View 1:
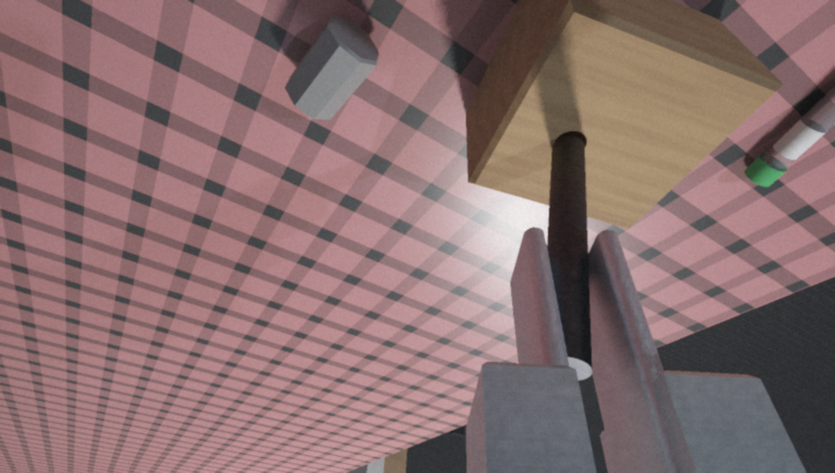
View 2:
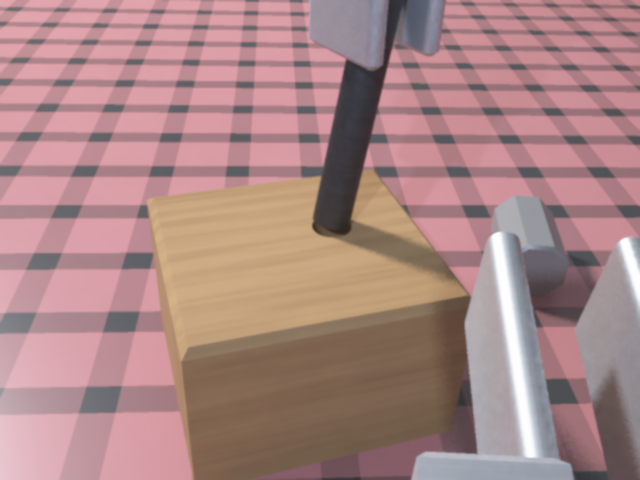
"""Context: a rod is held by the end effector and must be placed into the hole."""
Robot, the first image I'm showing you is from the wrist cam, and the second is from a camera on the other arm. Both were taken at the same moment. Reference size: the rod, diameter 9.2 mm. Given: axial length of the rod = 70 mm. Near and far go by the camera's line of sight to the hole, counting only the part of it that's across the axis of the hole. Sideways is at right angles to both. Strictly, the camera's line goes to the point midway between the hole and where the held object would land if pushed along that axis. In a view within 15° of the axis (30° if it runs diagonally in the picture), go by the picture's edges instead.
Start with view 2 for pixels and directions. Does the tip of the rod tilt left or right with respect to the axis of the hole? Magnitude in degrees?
left, 9 degrees
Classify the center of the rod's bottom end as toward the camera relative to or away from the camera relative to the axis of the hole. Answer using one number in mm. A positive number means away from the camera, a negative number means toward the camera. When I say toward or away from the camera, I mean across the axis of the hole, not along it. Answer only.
1.0
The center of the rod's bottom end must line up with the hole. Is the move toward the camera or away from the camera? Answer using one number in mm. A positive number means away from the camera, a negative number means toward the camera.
-1.0
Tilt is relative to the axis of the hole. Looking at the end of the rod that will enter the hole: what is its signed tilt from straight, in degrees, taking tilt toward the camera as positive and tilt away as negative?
6°
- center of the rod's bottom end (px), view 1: [568, 149]
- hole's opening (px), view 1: [569, 144]
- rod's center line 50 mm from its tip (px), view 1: [566, 284]
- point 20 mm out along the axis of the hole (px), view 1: [583, 191]
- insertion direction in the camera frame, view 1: [0.05, -0.75, 0.66]
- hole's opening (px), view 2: [331, 226]
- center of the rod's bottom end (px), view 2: [331, 220]
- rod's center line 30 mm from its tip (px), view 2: [357, 102]
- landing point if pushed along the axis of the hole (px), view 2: [331, 224]
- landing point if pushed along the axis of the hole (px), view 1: [567, 147]
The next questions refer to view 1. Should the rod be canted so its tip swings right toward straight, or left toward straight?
Left
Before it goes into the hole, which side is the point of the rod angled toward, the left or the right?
It's angled toward the right.
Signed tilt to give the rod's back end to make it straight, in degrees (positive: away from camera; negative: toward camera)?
+5°
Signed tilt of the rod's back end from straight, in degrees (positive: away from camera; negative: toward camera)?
-5°
